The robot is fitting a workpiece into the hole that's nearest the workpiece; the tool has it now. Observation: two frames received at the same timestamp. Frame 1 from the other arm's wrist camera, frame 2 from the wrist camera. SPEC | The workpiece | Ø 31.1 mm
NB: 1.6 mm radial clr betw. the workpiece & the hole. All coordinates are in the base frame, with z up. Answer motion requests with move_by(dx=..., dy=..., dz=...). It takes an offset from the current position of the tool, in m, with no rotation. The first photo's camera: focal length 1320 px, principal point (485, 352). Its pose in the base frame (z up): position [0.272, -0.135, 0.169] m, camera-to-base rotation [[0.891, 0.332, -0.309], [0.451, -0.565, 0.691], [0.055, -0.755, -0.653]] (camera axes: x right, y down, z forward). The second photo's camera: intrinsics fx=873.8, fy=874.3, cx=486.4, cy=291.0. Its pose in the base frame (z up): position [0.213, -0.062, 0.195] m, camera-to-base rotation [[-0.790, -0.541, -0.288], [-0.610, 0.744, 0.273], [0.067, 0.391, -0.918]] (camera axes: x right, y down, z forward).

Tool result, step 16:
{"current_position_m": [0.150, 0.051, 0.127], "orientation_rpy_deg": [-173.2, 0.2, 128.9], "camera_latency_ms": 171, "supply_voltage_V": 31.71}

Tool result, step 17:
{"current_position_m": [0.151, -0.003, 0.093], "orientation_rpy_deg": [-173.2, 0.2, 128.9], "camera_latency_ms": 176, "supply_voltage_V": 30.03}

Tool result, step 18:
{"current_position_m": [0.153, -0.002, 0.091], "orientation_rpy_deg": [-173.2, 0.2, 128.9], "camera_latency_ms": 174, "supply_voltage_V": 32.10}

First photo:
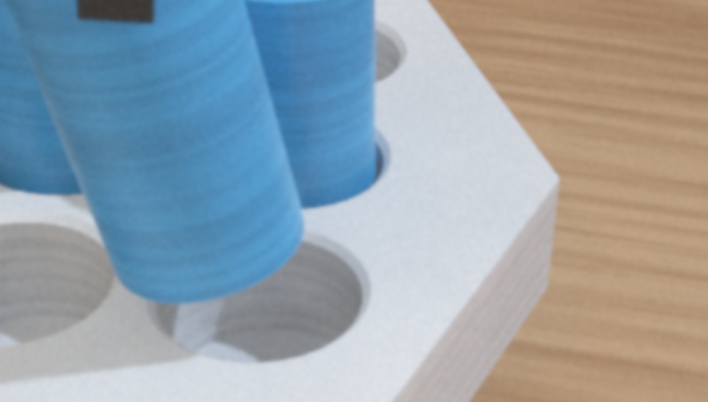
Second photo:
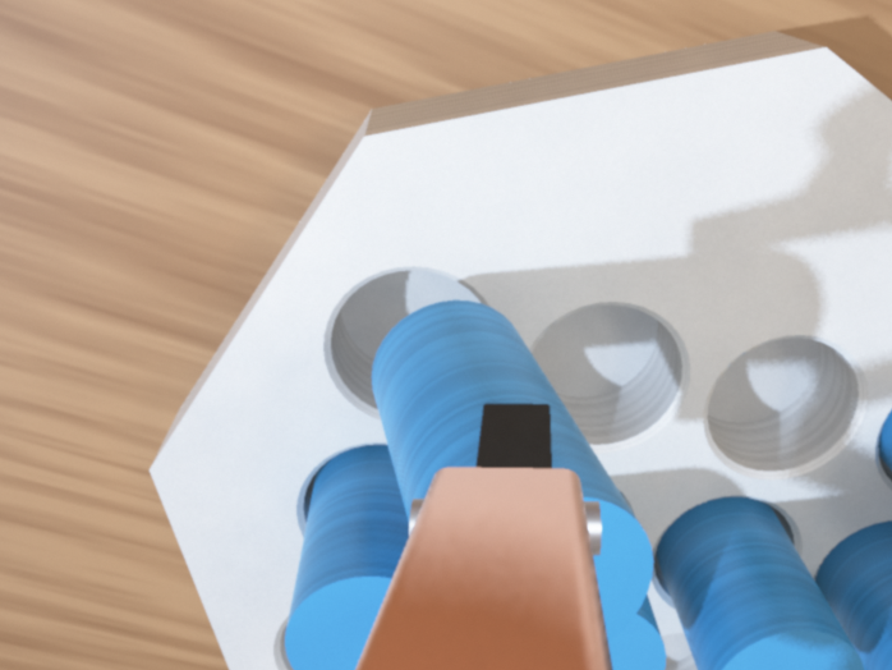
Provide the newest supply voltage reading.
32.10 V
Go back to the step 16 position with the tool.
move_by(dx=-0.003, dy=0.053, dz=0.036)
